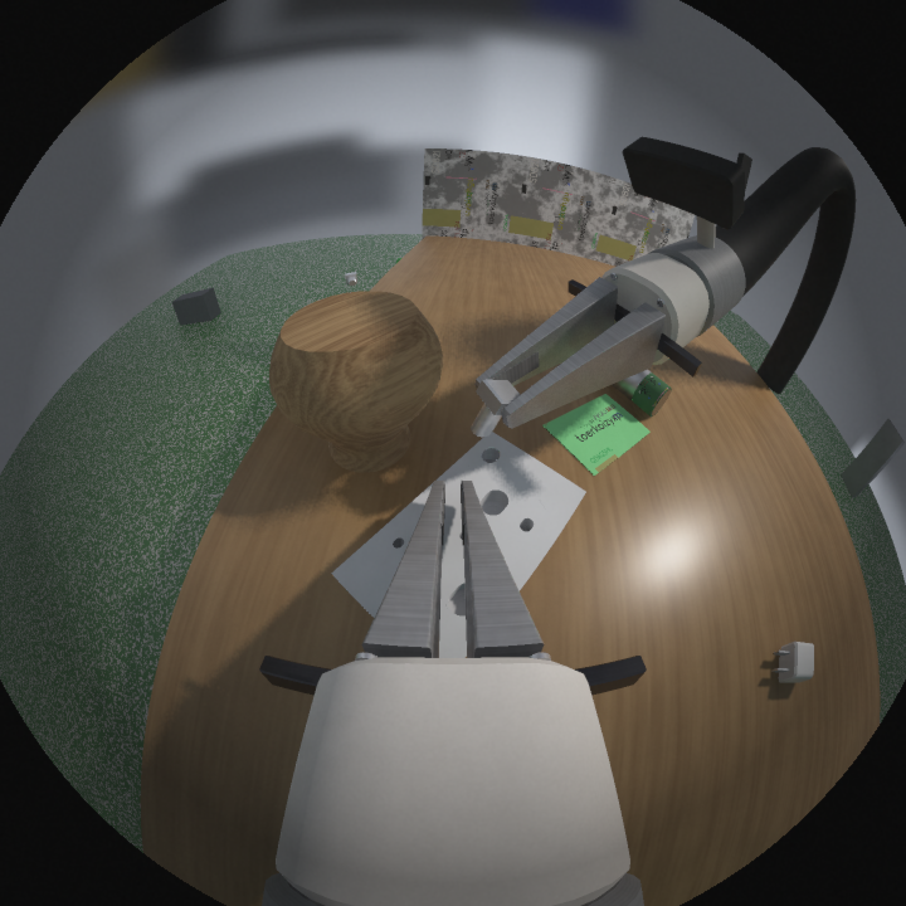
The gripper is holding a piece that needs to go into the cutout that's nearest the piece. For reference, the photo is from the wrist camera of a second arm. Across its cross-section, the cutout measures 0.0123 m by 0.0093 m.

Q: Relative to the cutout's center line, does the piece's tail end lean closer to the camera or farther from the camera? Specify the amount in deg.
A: Farther, 8°
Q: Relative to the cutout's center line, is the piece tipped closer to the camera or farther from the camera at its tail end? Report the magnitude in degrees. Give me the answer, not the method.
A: Farther, 8°
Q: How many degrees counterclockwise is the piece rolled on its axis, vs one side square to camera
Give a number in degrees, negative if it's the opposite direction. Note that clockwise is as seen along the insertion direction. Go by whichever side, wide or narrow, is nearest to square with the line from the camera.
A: -36
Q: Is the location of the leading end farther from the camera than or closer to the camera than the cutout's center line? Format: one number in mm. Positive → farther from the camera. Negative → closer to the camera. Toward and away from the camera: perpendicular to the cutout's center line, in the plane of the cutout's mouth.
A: -7.9
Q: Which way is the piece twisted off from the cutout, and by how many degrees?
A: Clockwise, 20°
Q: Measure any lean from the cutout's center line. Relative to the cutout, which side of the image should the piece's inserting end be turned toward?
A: Right
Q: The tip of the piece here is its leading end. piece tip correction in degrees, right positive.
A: 17
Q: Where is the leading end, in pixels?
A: (480, 431)
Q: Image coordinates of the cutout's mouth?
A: (490, 454)
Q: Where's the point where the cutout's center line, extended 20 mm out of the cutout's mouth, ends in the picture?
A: (495, 431)
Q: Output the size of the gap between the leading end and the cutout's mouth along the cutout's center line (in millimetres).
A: 26.0 mm
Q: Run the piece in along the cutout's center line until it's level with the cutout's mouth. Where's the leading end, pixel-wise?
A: (475, 462)
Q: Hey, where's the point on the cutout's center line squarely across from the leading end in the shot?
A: (497, 424)
